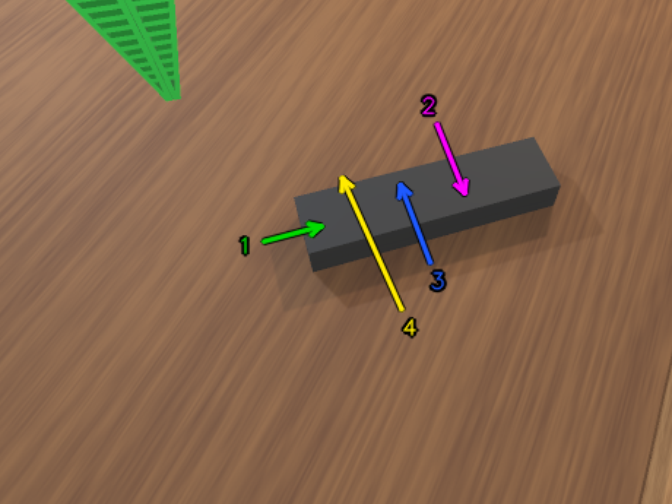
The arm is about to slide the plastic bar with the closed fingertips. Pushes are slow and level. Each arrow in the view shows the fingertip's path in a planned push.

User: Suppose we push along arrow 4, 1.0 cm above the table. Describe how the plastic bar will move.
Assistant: It slides, and turns clockwise by about 40° (seen from above).
